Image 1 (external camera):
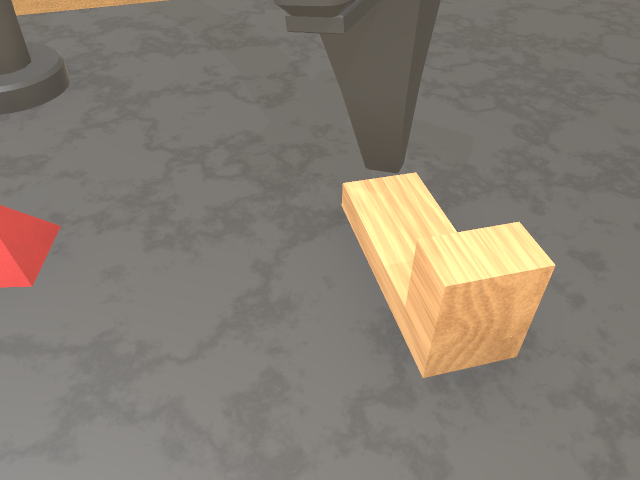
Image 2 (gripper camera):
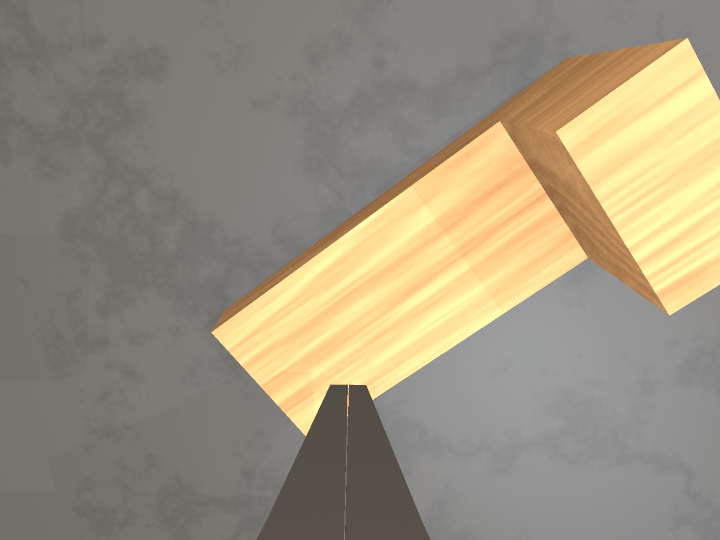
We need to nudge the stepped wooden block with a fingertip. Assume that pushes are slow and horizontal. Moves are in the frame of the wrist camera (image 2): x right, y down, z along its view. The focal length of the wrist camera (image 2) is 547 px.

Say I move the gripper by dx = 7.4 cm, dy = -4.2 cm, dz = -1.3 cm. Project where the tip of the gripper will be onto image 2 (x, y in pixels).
(670, 239)

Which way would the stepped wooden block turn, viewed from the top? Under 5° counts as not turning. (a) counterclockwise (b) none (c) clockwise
a
